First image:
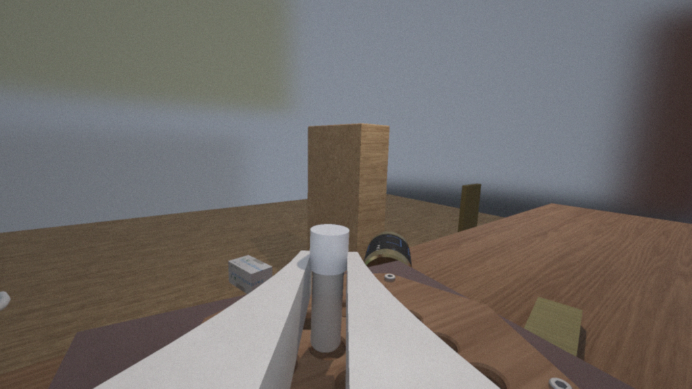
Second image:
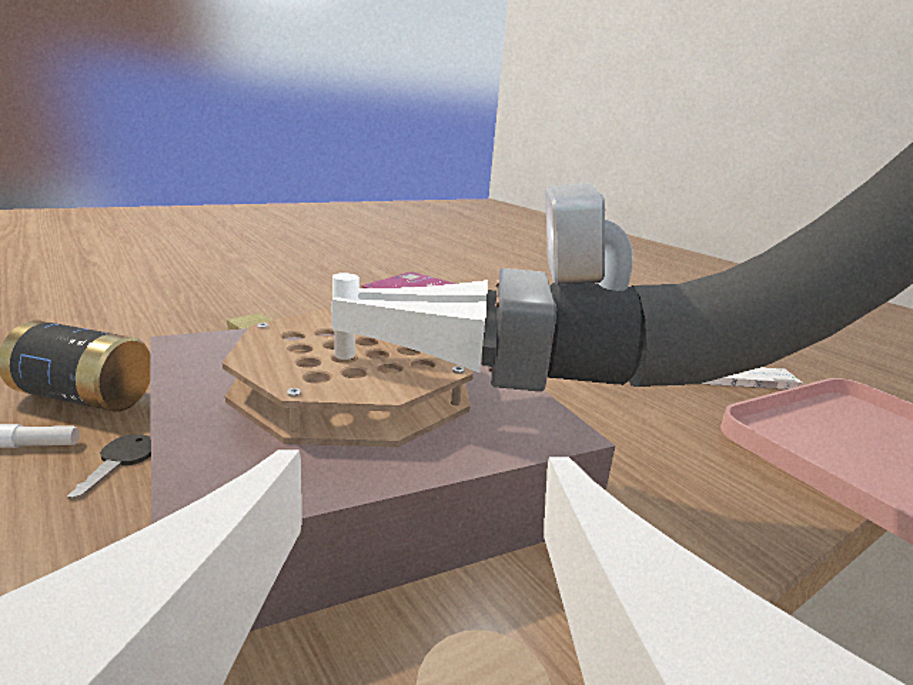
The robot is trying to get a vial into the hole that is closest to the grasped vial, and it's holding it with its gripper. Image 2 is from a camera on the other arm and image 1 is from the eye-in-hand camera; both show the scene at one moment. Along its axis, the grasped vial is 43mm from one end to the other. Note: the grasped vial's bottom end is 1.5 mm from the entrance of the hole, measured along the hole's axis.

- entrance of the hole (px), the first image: [328, 345]
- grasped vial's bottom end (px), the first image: [325, 343]
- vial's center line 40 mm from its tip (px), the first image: [329, 238]
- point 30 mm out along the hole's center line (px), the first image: [329, 269]
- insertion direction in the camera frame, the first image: [-0.03, 0.99, 0.17]
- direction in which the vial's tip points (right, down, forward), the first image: [-0.05, 0.98, 0.17]
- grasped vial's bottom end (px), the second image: [344, 355]
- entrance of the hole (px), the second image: [344, 357]
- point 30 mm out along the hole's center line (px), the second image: [344, 304]
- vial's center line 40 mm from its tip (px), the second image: [345, 283]
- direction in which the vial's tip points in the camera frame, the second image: [-0.08, 0.93, 0.36]
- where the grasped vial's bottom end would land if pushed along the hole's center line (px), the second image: [344, 358]
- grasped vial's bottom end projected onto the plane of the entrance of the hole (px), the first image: [325, 346]

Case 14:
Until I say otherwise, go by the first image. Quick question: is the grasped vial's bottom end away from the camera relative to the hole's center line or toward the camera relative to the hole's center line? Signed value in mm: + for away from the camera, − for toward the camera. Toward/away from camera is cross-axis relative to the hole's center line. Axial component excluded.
-0.5

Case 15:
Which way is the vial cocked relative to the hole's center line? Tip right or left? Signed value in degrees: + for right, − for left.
-1

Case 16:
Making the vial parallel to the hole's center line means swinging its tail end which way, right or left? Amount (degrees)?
left, 1 deg
